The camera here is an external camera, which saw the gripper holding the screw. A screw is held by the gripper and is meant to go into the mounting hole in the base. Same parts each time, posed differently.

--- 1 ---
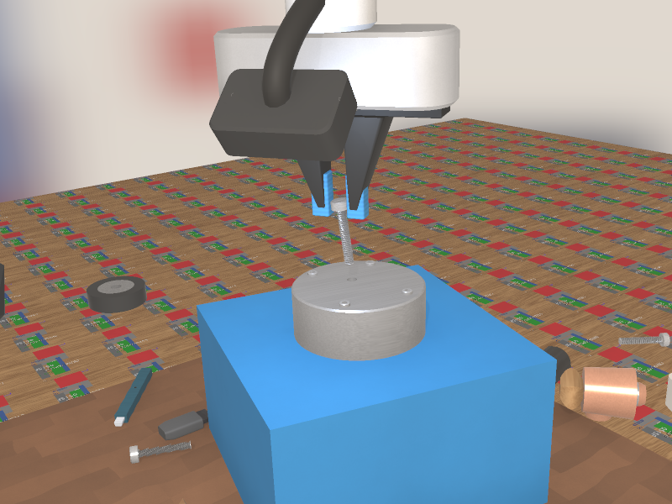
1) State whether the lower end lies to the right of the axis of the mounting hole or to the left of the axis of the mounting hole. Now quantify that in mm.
left, 1.2 mm
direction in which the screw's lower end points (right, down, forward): [0.15, 0.93, 0.33]

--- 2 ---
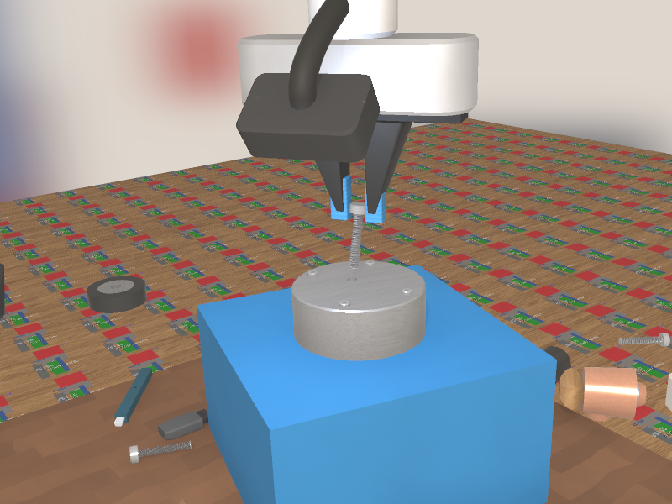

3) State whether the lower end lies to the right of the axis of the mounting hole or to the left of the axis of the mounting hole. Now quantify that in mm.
right, 1.4 mm
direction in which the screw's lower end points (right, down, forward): [-0.08, 0.96, 0.28]
